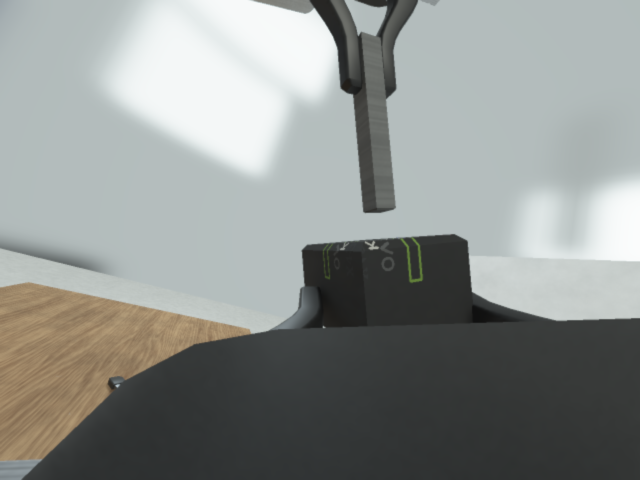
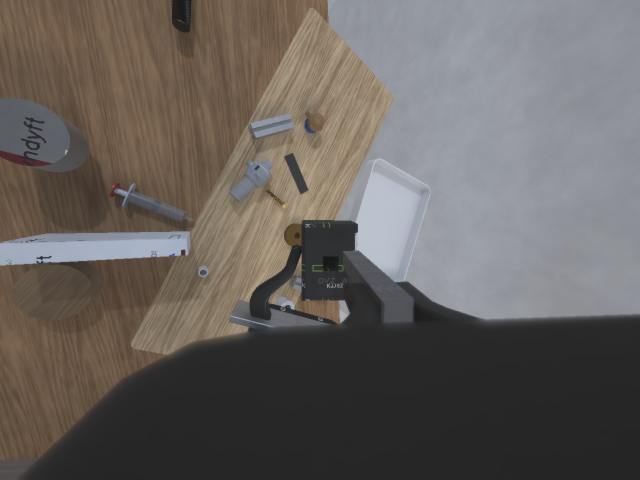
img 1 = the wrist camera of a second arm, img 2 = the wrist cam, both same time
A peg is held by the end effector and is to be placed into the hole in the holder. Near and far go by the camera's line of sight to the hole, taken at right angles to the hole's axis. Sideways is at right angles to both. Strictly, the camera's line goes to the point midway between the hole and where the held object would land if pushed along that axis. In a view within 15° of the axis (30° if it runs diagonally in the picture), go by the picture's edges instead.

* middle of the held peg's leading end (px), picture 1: [379, 211]
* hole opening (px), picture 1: [367, 240]
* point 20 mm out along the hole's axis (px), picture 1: [363, 185]
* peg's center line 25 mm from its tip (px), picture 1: [373, 150]
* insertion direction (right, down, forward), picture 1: [0.08, 1.00, -0.01]
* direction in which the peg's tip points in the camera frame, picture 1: [0.08, 1.00, -0.03]
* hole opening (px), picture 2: [330, 263]
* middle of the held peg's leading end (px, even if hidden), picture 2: [350, 258]
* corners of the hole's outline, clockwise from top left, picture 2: [322, 256], [338, 256], [337, 271], [322, 271]
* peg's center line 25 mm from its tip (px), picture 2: [360, 270]
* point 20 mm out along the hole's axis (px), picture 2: [334, 273]
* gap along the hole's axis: 1.10 cm
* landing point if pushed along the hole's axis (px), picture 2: [347, 254]
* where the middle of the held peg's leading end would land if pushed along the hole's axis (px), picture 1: [381, 238]
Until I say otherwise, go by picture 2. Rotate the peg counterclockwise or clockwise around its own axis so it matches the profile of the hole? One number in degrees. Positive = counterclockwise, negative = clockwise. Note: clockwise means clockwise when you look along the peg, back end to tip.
-3
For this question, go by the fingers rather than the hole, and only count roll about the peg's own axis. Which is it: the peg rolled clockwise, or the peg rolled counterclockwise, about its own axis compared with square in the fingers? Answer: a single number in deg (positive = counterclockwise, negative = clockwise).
1
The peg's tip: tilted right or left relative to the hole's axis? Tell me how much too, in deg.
1 degree left
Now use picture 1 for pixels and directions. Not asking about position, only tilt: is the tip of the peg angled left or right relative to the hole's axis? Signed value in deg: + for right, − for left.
0
